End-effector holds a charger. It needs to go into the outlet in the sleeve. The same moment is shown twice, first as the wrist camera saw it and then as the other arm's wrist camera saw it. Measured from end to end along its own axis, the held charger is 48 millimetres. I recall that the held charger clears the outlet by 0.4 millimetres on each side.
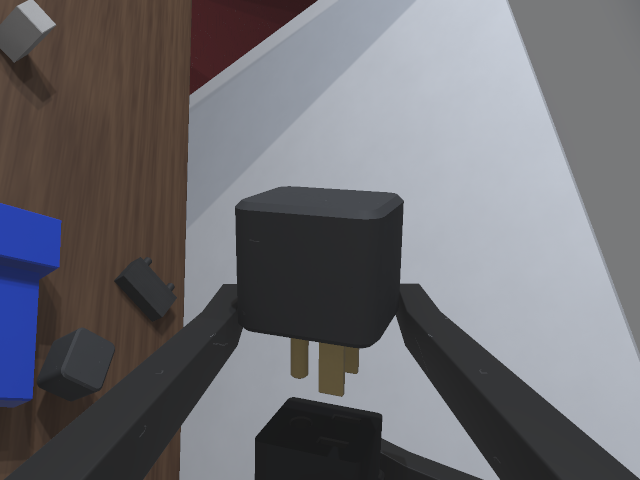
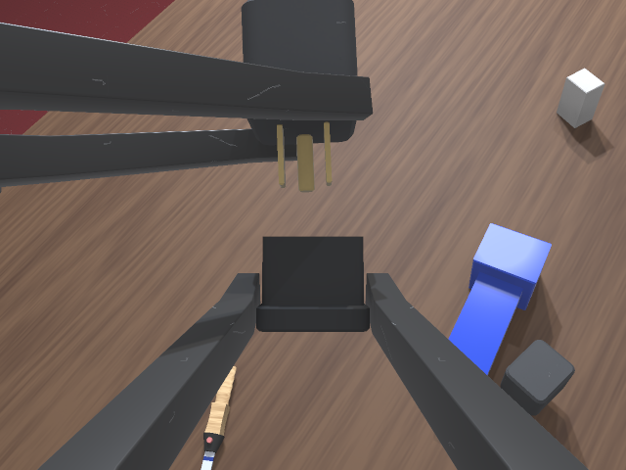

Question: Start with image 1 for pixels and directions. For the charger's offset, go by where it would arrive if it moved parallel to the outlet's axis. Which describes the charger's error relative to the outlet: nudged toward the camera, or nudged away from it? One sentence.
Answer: It's nudged toward the camera.
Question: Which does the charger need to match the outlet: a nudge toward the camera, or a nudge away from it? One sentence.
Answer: It needs a nudge away from the camera.
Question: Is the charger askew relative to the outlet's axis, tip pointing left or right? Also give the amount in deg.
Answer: right, 1°
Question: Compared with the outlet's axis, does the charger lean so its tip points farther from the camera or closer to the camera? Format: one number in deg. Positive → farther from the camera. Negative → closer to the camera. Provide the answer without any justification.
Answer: 2
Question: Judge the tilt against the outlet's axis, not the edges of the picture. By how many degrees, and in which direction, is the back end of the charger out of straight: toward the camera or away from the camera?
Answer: 2°, toward the camera
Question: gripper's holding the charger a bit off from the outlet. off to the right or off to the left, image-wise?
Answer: to the left
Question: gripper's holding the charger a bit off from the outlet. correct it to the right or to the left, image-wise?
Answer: to the right
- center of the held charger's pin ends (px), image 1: [320, 379]
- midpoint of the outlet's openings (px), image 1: [321, 426]
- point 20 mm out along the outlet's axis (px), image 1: [323, 356]
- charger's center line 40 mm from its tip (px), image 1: [322, 229]
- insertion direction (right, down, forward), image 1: [-0.03, 0.98, 0.20]
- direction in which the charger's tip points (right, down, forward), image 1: [-0.01, 0.97, 0.24]
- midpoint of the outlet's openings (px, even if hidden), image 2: [312, 239]
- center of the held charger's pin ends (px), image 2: [306, 188]
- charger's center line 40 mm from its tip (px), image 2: [300, 49]
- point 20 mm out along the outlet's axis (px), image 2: [312, 168]
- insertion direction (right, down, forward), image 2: [0.00, 1.00, -0.07]
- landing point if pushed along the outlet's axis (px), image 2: [306, 239]
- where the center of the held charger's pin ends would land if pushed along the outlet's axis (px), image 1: [318, 429]
